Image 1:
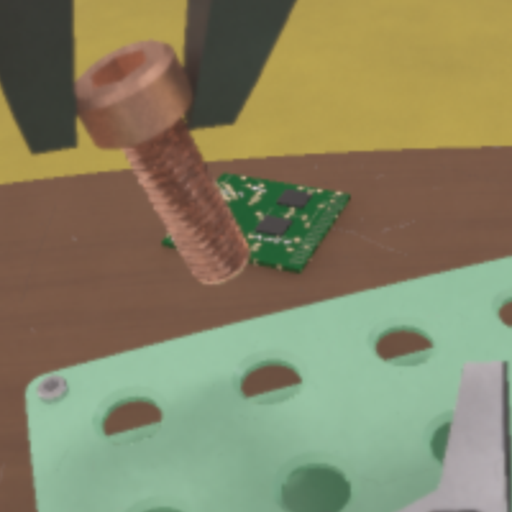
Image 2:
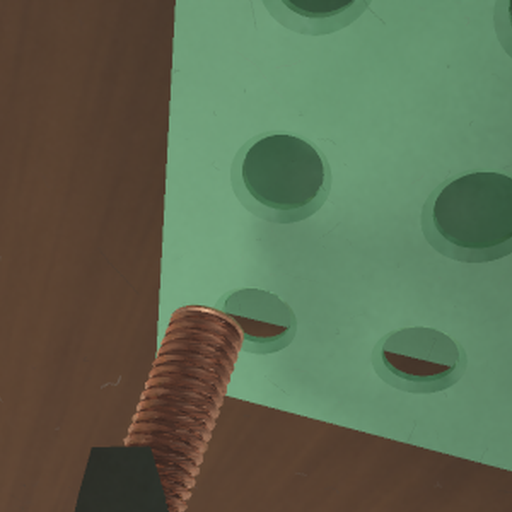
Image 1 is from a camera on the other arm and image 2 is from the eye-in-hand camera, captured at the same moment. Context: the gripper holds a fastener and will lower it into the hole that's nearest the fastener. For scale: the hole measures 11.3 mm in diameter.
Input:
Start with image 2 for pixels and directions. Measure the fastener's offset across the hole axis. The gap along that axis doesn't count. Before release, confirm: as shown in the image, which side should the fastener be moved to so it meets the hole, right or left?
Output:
Right
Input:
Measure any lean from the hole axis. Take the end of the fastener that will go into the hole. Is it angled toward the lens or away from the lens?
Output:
Toward the lens
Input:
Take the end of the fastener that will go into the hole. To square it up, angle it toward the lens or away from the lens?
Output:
Away from the lens
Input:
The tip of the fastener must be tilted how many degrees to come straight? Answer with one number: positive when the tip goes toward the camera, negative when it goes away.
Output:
-16°
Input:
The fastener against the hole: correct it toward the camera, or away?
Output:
toward the camera
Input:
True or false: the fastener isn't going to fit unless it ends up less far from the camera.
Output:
True
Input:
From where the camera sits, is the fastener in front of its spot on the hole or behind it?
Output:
behind
